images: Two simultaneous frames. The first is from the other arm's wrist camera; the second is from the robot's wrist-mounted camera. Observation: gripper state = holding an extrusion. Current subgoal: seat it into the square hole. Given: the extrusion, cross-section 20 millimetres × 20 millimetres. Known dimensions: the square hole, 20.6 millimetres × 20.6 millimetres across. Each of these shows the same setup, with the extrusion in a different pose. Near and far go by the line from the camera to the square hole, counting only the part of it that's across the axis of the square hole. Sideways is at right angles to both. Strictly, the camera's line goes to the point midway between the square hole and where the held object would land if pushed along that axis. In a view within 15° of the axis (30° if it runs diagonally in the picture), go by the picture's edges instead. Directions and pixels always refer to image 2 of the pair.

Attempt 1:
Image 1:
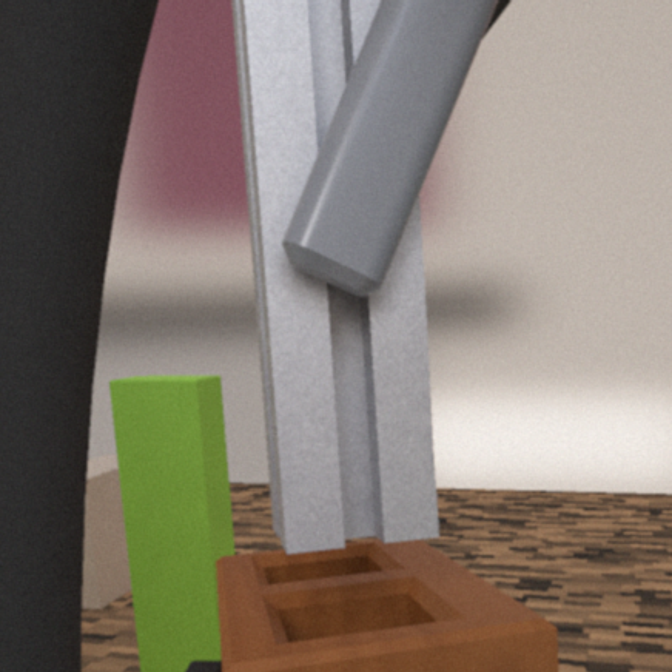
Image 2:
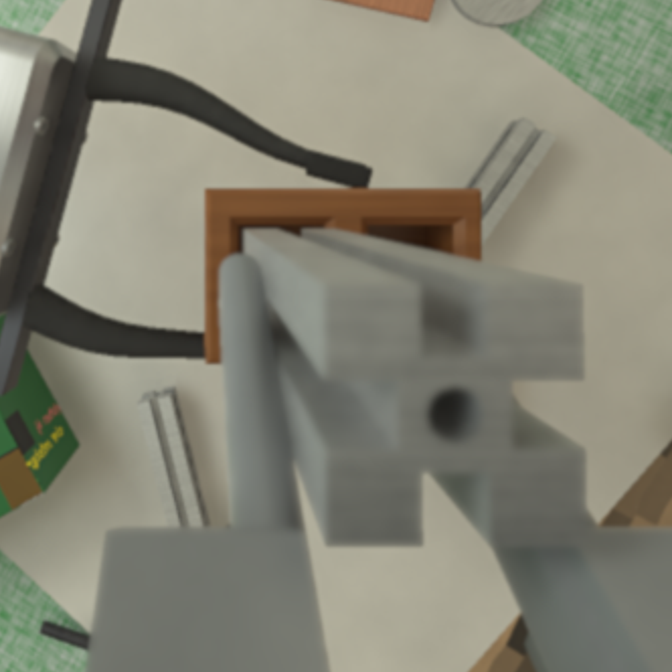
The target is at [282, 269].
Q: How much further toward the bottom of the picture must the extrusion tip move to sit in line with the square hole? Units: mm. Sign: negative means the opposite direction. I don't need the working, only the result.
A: 0.0

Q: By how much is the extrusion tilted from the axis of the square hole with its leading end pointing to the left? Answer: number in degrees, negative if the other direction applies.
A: 0
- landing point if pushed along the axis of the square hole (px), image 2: [282, 269]

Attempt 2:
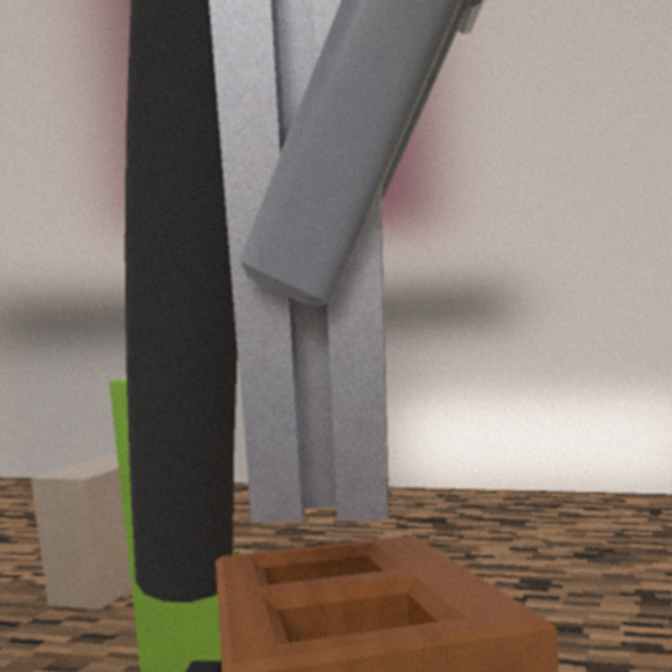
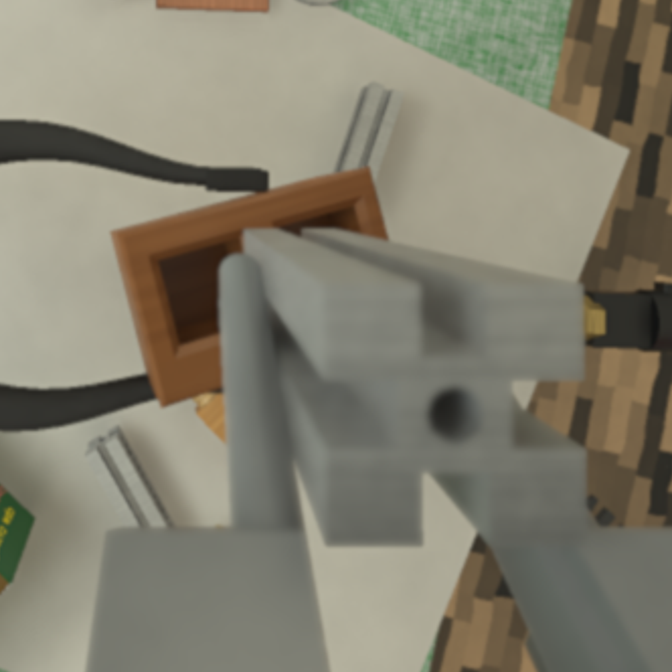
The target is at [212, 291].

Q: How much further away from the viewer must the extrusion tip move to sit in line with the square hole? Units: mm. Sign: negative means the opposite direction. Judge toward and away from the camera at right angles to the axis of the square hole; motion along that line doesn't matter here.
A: -11.7

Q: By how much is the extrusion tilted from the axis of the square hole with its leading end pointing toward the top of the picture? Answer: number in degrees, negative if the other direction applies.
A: 6
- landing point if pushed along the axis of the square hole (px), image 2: [270, 270]
